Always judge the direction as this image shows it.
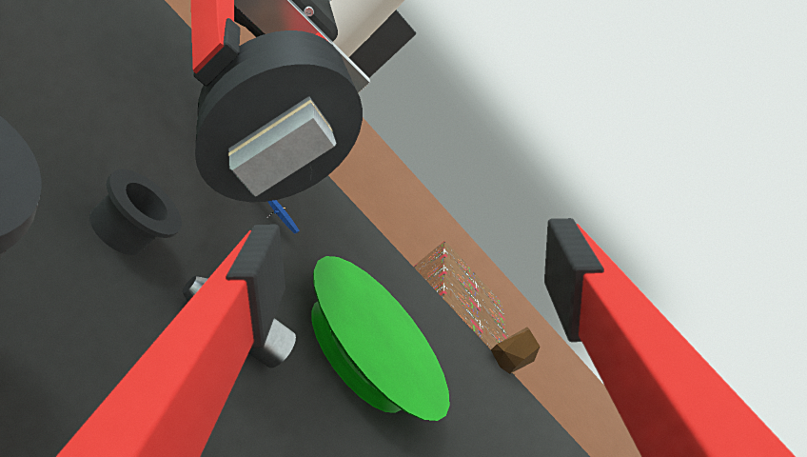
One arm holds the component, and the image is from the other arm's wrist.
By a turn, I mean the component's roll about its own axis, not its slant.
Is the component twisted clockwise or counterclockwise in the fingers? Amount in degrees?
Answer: clockwise, 11.3°

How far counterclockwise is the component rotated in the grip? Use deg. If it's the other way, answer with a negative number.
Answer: -11.3
